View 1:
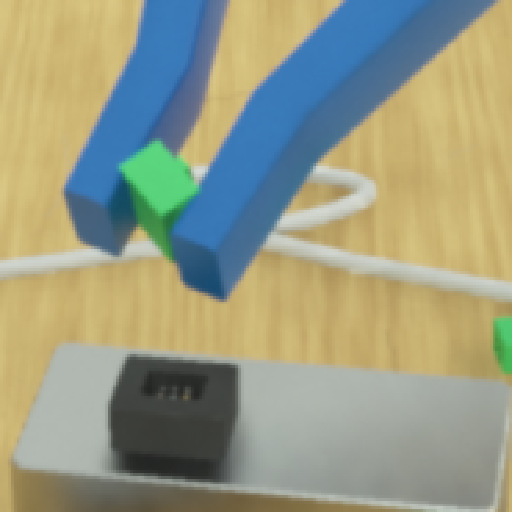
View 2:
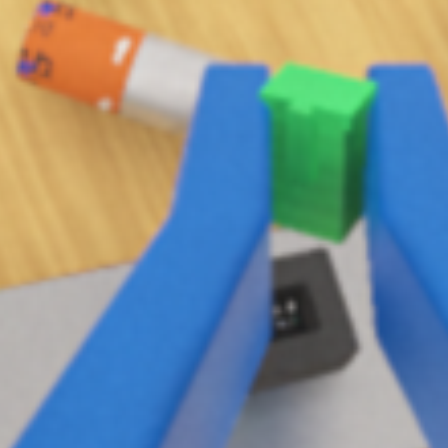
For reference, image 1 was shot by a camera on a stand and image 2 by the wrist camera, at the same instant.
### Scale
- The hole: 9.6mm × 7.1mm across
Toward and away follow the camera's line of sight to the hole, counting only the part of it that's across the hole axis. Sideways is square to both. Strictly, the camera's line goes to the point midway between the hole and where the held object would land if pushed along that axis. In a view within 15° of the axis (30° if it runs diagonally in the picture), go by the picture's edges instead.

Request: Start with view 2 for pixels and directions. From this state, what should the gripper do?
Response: Swing the held part's top 22 deg right and 24 deg to the near side, pivoting on its leading end. Roll it 46 deg counterclockwise, as seen from its top. Shift the held part 1.7 mm right and 0.9 mm to the near side. Then push it straight in.
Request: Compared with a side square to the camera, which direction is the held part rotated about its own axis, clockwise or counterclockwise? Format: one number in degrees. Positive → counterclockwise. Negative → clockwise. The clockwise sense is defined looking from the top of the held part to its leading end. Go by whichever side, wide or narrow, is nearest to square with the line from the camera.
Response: -25
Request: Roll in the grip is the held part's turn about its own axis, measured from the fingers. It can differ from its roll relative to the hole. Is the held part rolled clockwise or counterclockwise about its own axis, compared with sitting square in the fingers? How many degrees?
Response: 27 deg clockwise
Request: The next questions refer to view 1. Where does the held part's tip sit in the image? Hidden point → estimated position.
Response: [171, 233]
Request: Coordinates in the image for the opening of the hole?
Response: [174, 385]
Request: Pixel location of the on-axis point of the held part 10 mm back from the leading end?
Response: [164, 202]
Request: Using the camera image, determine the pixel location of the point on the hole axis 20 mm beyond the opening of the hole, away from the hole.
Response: [171, 276]
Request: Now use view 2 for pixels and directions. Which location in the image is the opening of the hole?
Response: [281, 313]
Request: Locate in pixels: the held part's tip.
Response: [317, 220]
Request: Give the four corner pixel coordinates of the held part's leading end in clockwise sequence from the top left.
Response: [294, 195], [365, 215], [342, 247], [268, 225]
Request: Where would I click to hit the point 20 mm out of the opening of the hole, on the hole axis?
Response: [311, 261]
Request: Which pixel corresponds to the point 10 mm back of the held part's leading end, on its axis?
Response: [318, 146]
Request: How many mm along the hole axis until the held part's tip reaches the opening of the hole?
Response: 28.8 mm
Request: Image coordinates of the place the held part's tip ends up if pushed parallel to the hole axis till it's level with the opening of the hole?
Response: [272, 301]
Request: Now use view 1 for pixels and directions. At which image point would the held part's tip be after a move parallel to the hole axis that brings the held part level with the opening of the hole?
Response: [175, 391]
